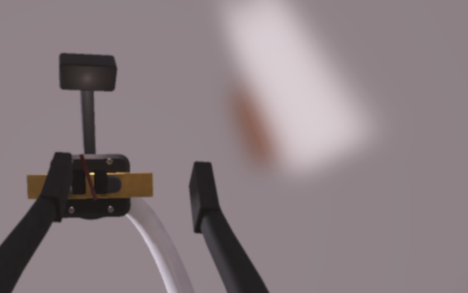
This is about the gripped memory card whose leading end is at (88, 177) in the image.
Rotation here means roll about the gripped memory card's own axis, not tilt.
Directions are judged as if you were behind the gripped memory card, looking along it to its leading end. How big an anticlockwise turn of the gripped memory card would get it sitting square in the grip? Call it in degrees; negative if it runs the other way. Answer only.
17

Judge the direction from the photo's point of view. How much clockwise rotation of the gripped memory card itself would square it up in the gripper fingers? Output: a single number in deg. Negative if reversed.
17
